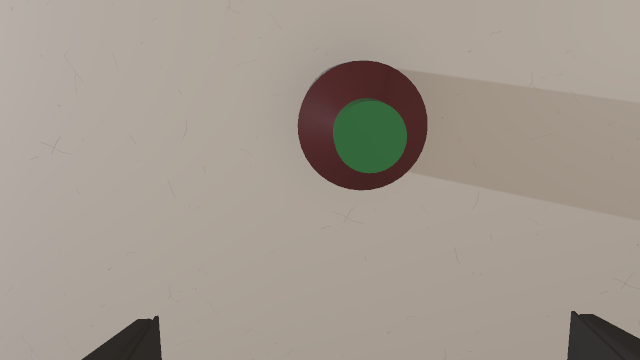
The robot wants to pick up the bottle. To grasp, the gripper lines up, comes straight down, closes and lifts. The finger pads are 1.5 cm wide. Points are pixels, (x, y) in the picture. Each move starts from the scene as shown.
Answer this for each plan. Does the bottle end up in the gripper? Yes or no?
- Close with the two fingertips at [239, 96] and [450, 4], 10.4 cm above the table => No
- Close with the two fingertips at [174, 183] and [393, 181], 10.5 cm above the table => No
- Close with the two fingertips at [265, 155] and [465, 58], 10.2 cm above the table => Yes
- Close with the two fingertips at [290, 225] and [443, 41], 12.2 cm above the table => Yes
